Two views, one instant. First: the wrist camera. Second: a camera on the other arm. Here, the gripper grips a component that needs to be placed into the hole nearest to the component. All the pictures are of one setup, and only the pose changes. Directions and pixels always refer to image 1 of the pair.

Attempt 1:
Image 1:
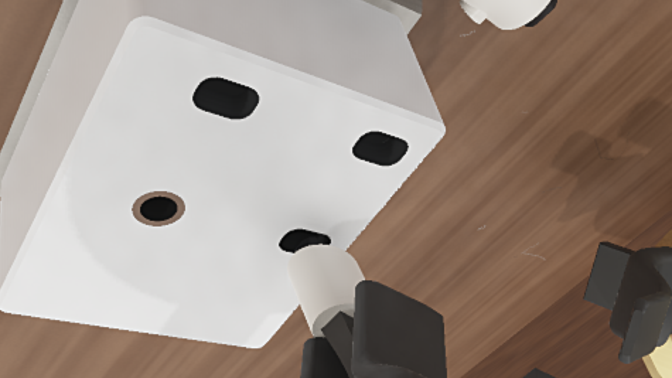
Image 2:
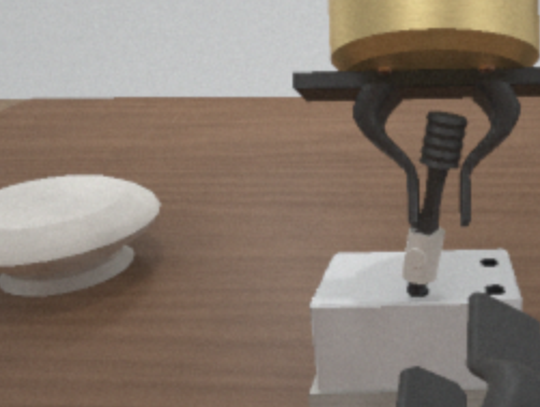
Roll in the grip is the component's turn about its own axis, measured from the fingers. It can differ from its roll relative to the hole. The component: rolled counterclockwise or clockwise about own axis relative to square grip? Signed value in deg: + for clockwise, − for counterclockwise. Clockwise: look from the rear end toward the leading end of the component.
16
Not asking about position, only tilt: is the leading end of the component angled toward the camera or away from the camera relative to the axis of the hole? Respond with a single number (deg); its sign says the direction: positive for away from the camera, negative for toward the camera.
9
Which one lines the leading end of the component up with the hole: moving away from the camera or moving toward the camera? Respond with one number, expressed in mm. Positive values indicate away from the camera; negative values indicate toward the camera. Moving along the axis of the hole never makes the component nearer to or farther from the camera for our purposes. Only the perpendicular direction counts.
-2.3
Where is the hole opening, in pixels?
(305, 242)
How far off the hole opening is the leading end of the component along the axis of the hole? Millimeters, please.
1.2 mm

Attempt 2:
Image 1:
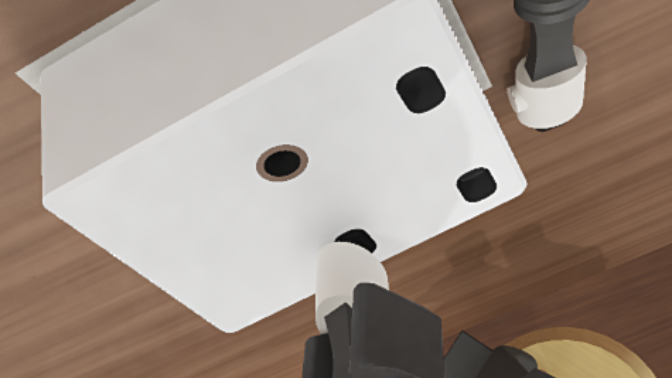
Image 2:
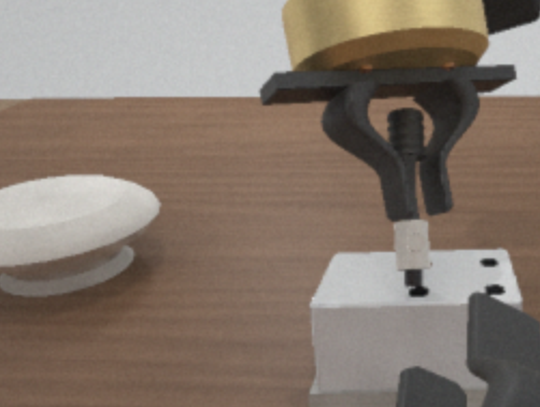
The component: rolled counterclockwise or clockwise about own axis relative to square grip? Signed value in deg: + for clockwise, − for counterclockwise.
18
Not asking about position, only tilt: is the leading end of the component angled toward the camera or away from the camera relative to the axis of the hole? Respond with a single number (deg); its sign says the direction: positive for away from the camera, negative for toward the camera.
20
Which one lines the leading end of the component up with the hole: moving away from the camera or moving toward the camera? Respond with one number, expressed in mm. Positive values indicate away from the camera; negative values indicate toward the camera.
-0.4
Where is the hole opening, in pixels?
(355, 244)
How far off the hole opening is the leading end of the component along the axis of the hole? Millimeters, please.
2.2 mm
